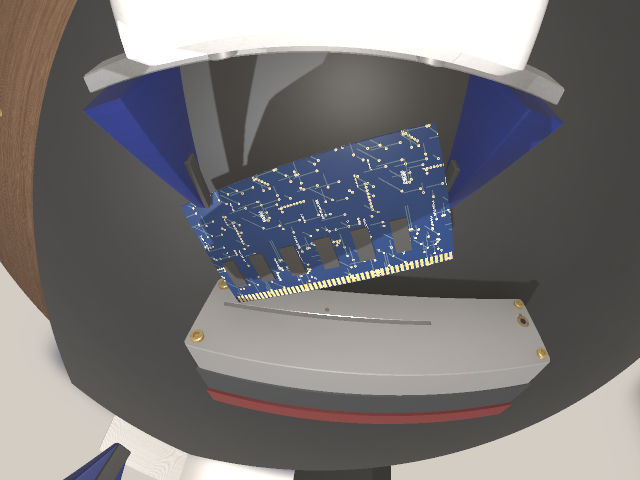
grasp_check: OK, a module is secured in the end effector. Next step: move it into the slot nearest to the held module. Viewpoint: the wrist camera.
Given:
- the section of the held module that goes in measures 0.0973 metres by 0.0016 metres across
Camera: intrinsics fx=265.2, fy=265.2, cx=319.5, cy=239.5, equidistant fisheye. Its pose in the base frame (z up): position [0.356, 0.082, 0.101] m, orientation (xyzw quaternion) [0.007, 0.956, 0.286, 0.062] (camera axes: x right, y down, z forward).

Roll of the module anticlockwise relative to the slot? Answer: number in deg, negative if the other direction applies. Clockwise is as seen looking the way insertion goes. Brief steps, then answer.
Across its leading end, its midline runs from (243, 301) to (447, 259)
Matched to the slot, that would run from (244, 300) to (448, 260)
So it's rolled about 1° anticlockwise
Answer: 1

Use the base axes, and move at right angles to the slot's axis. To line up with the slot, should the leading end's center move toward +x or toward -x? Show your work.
Move to the right ≈ -3.8 mm, along [-1.00, 0.07, -0.03]
Move away from the viewer ≈ -3.2 mm, along [0.03, 0.00, -1.00]
x: -3.8 × -1.0 + -3.2 × 0.03 = 3.7 mm
Answer: +x

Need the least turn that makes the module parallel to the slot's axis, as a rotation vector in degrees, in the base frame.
[-2, 0, -21]

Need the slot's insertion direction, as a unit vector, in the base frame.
[0.07, 1.00, 0.00]

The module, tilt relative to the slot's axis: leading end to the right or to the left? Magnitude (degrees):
right, 21°

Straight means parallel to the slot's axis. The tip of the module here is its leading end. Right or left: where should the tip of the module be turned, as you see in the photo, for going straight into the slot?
left

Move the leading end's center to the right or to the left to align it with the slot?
left

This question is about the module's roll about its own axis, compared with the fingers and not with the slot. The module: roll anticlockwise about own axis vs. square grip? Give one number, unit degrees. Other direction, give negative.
-6

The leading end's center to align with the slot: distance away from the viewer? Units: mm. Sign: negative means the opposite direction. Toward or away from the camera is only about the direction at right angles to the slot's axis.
-3.2

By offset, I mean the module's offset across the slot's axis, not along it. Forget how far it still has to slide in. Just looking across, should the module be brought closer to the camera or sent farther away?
closer

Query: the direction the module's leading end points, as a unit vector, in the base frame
[-0.29, 0.96, 0.03]

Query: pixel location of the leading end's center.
(337, 284)

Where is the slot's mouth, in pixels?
(326, 316)

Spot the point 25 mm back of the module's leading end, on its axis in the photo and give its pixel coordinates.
(316, 233)

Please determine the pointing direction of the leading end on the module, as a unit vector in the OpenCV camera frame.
[0.33, 0.82, 0.46]

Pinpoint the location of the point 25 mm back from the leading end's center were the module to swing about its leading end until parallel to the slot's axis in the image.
(341, 233)

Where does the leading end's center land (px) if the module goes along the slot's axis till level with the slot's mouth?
(334, 312)

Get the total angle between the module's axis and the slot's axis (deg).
21°
